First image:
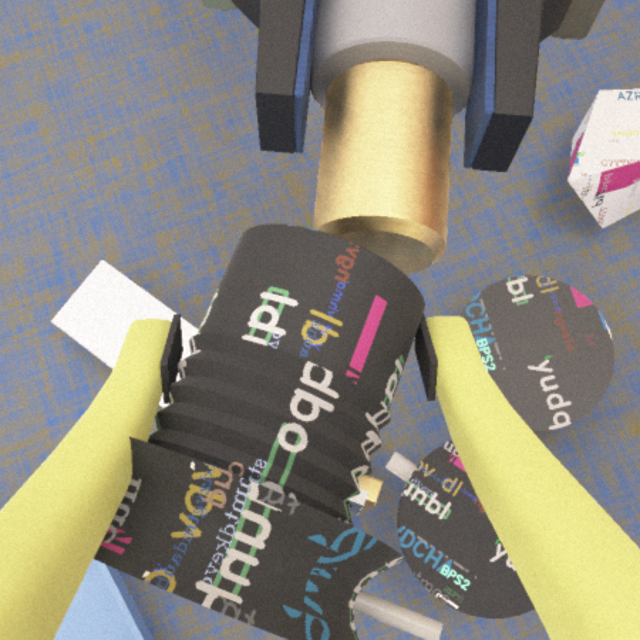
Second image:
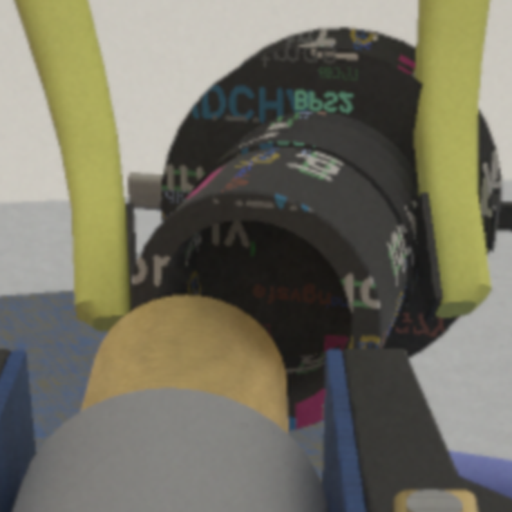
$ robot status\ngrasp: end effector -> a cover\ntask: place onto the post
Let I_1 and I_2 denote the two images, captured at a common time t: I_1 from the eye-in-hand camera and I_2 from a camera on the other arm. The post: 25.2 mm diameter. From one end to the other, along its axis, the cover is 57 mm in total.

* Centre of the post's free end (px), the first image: (377, 254)
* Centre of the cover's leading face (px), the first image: (331, 275)
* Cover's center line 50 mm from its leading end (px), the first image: (220, 550)
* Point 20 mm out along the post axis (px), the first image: (369, 357)
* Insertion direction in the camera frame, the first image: [0.10, -0.94, 0.34]
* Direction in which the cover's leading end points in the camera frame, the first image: [0.36, -0.87, 0.32]
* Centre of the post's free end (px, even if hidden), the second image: (189, 380)
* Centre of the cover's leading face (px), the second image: (252, 318)
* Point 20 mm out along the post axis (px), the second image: (196, 321)
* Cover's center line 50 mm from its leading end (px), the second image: (332, 205)
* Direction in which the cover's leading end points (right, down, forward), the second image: [-0.26, 0.47, -0.84]
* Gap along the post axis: 7.3 mm
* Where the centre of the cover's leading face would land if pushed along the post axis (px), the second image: (252, 339)
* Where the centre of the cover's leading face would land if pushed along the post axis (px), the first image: (334, 238)

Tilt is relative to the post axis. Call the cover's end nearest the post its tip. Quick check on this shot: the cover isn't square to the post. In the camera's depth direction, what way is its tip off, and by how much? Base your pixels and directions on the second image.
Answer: Away from the camera, 1.5°

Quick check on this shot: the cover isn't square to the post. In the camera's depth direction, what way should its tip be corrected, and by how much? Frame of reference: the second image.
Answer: Toward the camera, 1.5°

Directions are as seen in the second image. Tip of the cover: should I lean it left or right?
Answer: Right.

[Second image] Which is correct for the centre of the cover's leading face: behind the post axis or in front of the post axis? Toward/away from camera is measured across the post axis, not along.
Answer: In front

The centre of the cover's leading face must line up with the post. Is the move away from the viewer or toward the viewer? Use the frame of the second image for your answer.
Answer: Away

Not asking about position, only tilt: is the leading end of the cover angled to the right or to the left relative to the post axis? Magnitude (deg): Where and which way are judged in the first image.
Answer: Right, 15.3°

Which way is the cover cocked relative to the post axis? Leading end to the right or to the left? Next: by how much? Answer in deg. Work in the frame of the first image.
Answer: Right, 15.3°

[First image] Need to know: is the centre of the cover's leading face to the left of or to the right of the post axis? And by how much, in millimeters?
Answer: Left, 8.1 mm

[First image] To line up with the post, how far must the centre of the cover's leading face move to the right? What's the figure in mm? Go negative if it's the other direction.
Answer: +8.1
